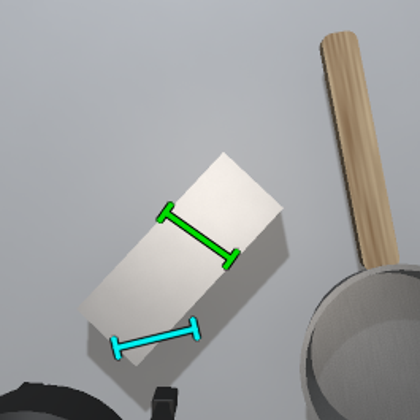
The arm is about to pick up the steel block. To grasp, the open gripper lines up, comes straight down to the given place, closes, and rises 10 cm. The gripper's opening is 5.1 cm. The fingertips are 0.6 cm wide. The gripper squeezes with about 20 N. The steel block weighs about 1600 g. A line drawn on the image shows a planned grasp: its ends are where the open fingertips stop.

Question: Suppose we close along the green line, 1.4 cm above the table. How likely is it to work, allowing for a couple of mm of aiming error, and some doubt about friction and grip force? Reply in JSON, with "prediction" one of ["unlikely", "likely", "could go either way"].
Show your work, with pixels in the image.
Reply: Open fingertips: (165, 212) and (231, 259)
Way in: a finger hits the steel block at (234, 260).
Answer: {"prediction": "unlikely"}
